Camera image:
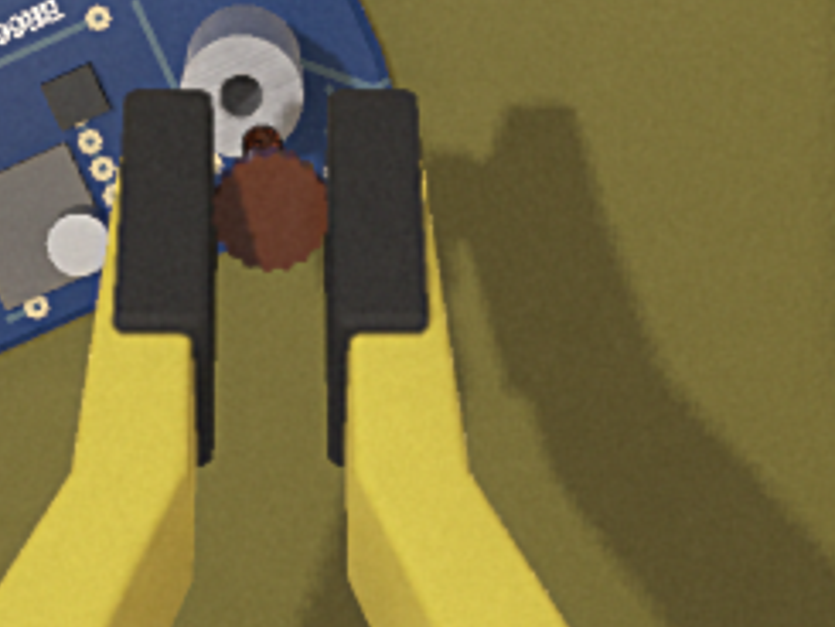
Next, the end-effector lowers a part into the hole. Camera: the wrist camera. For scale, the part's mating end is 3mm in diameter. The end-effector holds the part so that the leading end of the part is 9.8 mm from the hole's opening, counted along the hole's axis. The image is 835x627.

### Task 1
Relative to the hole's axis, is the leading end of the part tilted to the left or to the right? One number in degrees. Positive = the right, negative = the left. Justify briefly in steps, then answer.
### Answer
Leading end at [261, 144]
20 mm back along its center line: [269, 204]
If it were straight, that would be at [260, 213]
The difference has a component of 9.4 px to the right
At about 16.32 px/mm, that's 9.4 / 16.32 = 0.6 mm
Its rear end leans asin(0.6 / 20) = 2° that way, so its leading end points to the left
Answer: -2

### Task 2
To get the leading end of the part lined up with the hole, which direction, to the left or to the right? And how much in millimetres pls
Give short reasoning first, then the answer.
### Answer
Leading end at [261, 144], hole at [241, 96]
Gap along the axis ≈ 9.8 mm
Pushed straight in, it lands at [262, 116]
Its miss has a component of 21.2 px to the right
Scale that way ≈ 13.47 px/mm
Offset = 21.2 / 13.47 = 1.6 mm
Answer: Left, 1.6 mm

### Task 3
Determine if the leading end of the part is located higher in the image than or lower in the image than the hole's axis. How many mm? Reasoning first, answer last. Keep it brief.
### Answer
Leading end at [261, 144], hole at [241, 96]
Gap along the axis ≈ 9.8 mm
Pushed straight in, it lands at [262, 116]
Its miss has a component of 19.6 px toward the bottom of the picture
Scale that way ≈ 13.33 px/mm
Offset = 19.6 / 13.33 = 1.5 mm
Answer: Lower, 1.5 mm
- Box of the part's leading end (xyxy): [240, 123, 283, 165]
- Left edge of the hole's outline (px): [219, 96]
